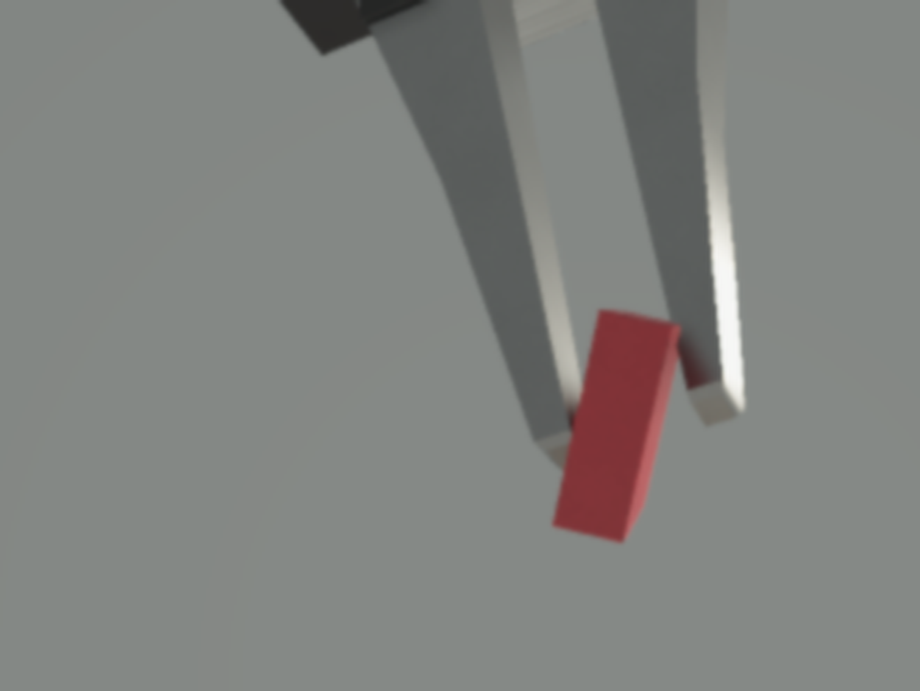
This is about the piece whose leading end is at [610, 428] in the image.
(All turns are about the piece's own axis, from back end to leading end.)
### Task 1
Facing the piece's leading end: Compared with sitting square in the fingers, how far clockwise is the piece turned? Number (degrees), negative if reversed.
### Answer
31.2
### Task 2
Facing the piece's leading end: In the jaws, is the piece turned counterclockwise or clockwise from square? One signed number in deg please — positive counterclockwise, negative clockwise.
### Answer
-31.2
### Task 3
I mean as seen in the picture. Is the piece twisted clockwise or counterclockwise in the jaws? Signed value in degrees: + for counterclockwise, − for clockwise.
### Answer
-31.2
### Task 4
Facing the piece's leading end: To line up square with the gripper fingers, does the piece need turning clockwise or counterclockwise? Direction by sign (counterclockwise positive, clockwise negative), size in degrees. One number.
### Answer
31.2
